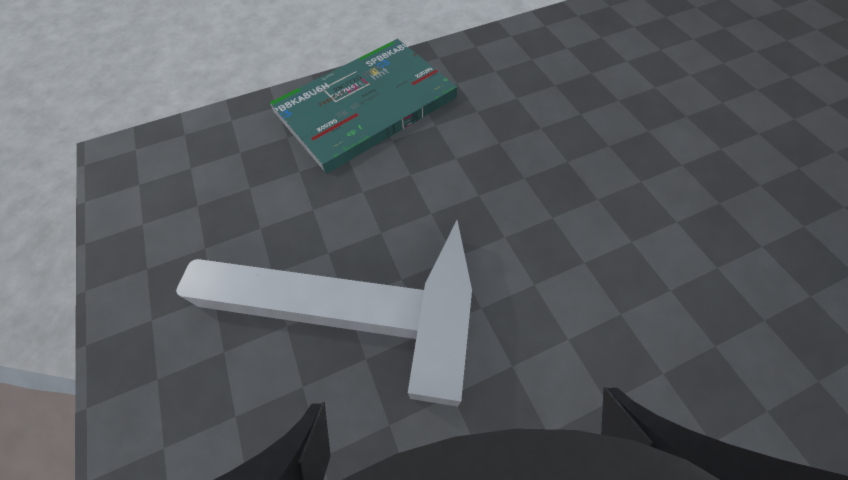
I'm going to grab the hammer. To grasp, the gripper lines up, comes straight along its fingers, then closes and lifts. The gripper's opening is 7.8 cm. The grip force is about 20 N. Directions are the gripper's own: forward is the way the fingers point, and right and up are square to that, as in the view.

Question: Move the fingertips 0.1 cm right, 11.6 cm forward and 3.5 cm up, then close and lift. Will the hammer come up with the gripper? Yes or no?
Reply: No
